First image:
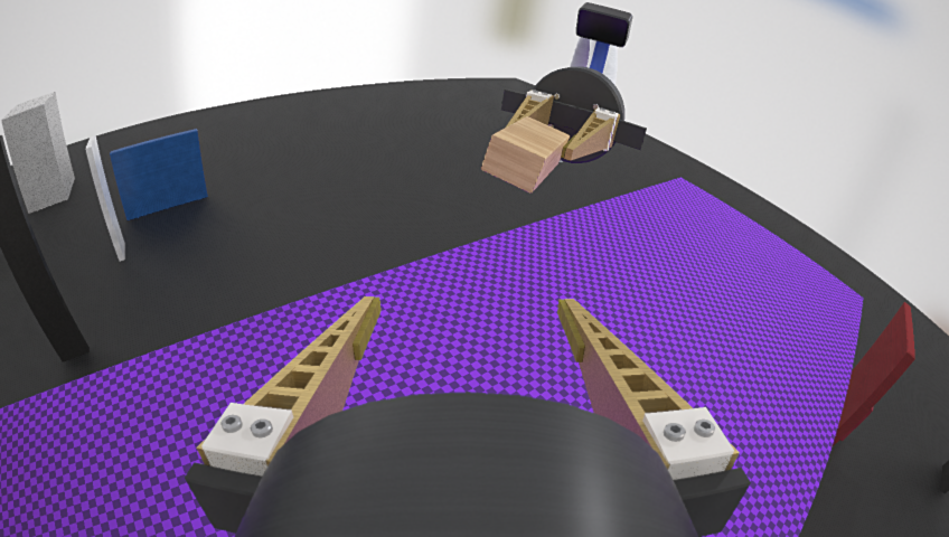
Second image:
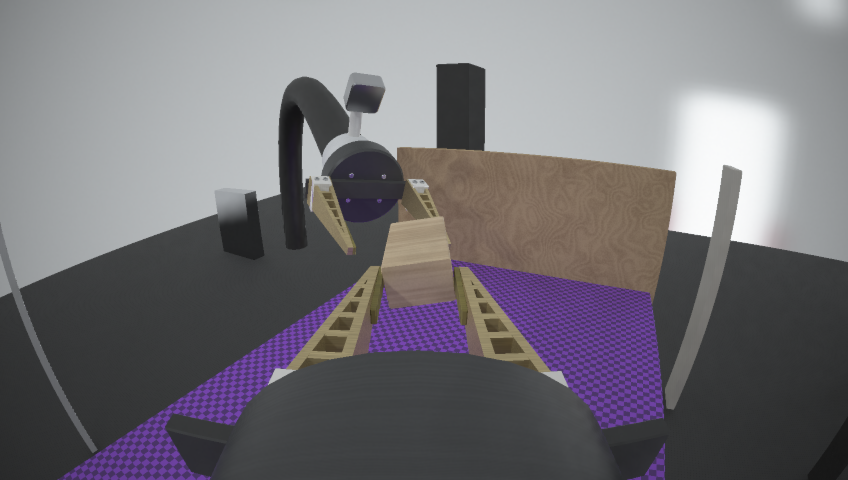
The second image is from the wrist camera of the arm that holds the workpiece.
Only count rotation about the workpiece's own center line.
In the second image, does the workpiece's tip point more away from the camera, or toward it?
Away
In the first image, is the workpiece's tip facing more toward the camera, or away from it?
Toward
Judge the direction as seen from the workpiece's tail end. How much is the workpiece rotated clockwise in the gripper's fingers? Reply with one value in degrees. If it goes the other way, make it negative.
-9
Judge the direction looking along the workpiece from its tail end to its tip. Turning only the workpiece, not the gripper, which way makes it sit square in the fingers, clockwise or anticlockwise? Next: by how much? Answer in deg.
Clockwise, 9°
